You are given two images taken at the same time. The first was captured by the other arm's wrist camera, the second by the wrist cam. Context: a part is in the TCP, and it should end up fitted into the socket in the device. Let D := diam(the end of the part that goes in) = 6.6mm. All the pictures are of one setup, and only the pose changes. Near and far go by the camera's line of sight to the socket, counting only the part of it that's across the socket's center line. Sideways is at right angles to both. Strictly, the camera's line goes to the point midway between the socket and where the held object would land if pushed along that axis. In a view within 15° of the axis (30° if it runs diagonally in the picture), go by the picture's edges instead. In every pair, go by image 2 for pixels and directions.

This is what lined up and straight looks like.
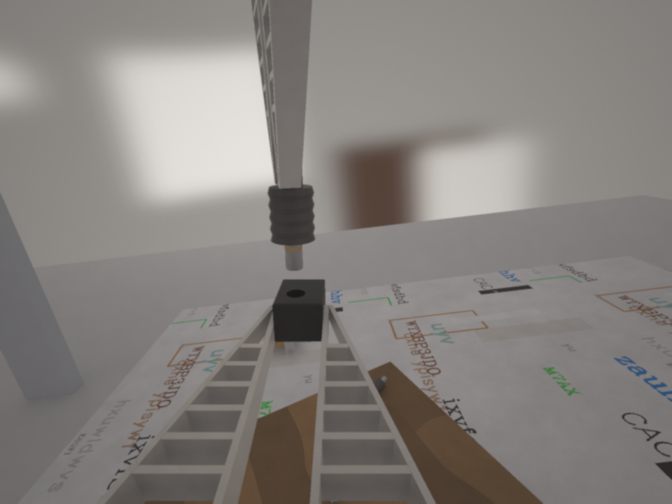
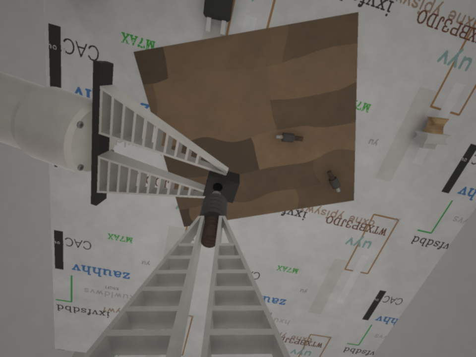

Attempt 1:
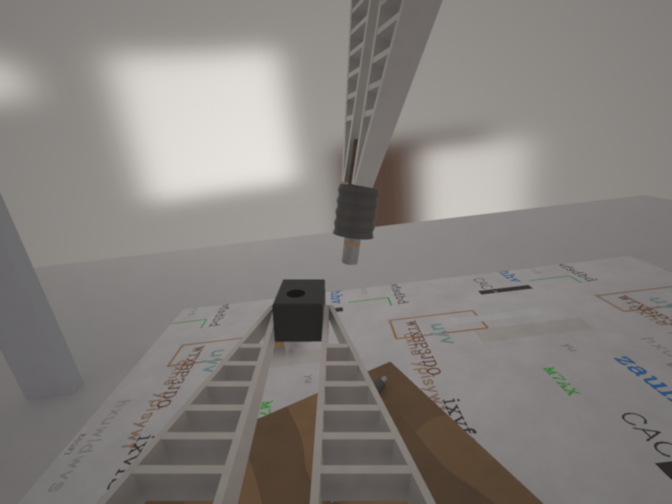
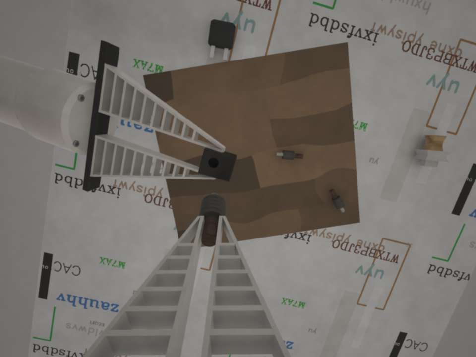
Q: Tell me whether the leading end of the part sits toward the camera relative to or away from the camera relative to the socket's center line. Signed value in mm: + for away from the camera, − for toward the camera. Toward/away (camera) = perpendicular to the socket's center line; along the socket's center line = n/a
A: 20.4
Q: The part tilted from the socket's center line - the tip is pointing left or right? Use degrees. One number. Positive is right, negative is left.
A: -5.7
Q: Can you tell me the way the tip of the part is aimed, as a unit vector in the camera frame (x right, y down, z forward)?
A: [-0.04, -0.41, 0.91]

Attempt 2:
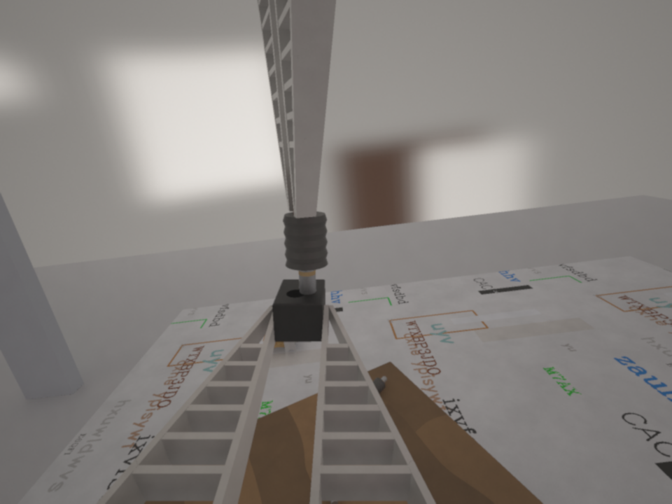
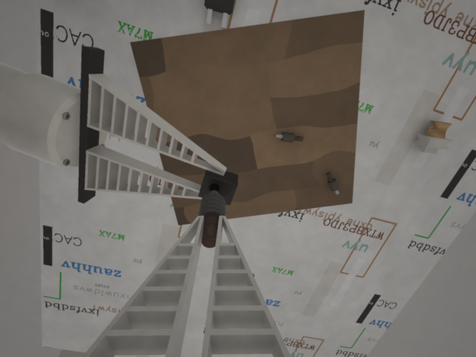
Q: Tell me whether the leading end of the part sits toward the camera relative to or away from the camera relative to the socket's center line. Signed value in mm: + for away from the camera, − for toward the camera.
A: 4.8
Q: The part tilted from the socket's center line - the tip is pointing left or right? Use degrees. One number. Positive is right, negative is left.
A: -2.5
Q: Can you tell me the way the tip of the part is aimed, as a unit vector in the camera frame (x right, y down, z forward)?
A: [-0.05, -0.47, 0.88]

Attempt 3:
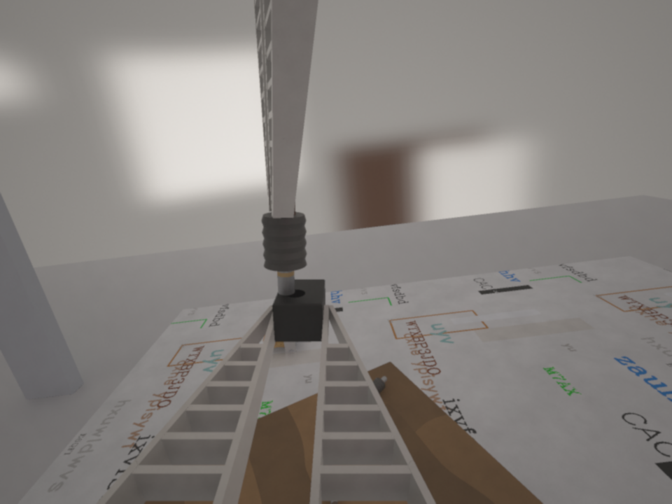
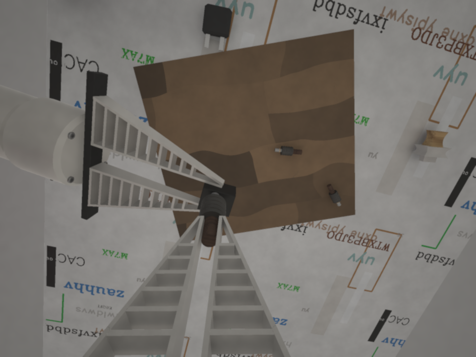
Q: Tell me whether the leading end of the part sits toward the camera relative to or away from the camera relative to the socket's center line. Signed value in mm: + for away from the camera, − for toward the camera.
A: -3.7
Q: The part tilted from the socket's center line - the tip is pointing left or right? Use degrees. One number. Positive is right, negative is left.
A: -2.0
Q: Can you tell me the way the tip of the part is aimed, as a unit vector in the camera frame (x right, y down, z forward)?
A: [-0.04, -0.43, 0.90]
